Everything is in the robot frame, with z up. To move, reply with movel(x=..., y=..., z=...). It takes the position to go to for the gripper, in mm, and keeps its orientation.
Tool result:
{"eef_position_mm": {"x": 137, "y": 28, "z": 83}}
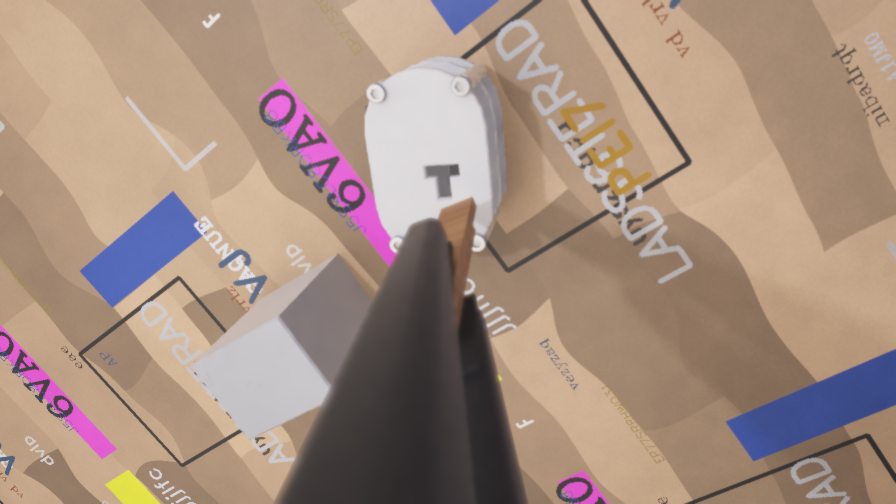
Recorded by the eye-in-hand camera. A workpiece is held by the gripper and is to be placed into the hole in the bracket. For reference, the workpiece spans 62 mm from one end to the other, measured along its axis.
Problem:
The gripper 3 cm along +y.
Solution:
movel(x=137, y=58, z=83)
